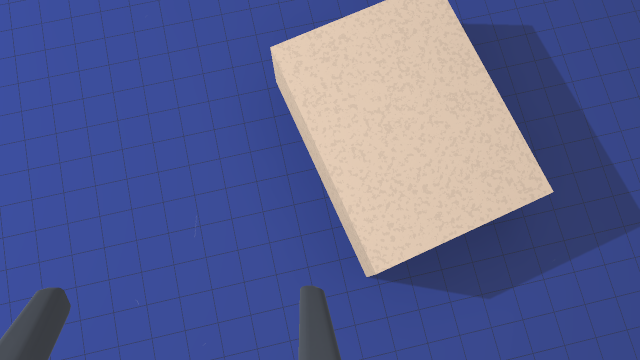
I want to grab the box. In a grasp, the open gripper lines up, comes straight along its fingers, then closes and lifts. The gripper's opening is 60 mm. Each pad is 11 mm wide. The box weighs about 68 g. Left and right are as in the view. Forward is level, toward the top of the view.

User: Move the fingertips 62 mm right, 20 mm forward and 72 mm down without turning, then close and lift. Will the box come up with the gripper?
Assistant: No

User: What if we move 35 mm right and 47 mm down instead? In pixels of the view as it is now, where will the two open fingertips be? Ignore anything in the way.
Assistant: (231, 297) and (403, 296)

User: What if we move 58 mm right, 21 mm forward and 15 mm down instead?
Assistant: (295, 223) and (497, 222)

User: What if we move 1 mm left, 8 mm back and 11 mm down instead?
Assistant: (79, 326) and (297, 325)

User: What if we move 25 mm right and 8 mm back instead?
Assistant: (160, 332) and (395, 330)

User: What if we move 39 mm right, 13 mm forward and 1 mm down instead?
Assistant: (221, 249) and (445, 247)

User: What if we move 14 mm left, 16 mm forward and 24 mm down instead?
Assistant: (64, 243) and (258, 242)

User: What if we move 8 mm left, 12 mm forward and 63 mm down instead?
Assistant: (125, 263) and (283, 262)
